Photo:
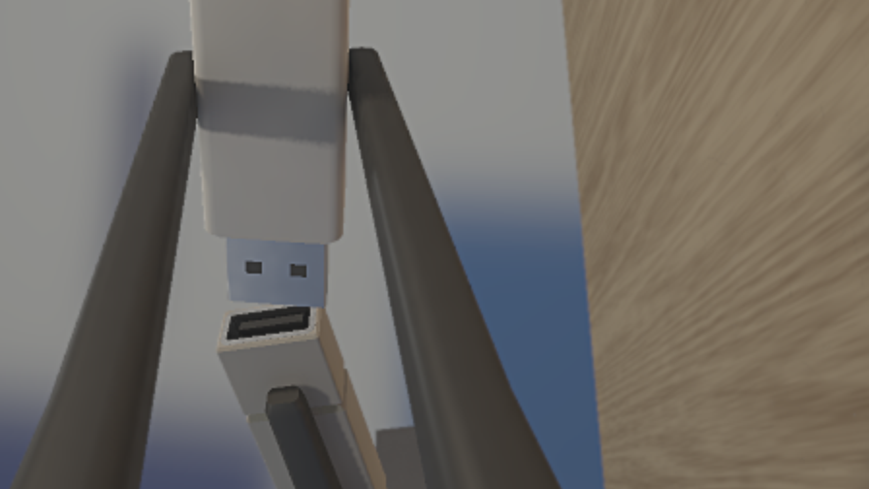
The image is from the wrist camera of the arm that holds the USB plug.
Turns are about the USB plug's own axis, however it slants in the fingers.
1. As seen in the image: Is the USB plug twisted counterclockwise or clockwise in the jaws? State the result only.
clockwise
